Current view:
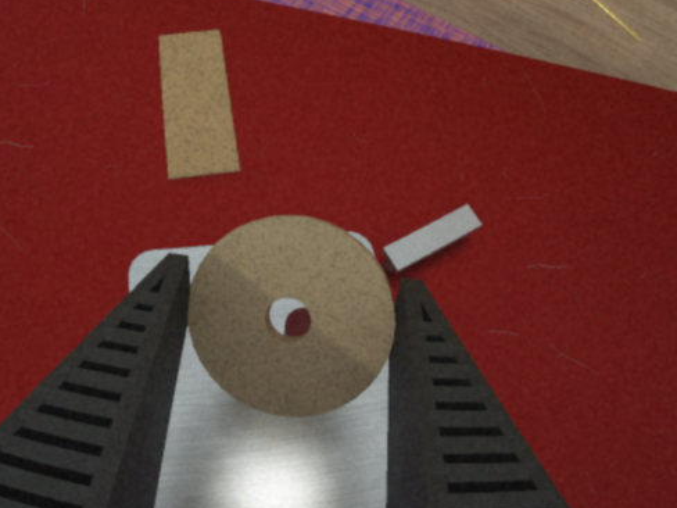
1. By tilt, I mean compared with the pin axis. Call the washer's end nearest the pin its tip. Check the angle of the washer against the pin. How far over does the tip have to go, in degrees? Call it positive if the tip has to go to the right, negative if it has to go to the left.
-7.1°
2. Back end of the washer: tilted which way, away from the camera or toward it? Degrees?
Toward the camera, 31.2°
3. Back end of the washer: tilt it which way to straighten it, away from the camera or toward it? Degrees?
Away from the camera, 31.2°
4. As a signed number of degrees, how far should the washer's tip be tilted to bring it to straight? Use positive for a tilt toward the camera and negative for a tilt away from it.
+31.2°
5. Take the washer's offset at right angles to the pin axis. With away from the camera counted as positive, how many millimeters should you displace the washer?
2.2 mm
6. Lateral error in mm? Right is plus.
-3.0 mm
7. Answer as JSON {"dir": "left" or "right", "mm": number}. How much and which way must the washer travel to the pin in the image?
{"dir": "right", "mm": 3.0}
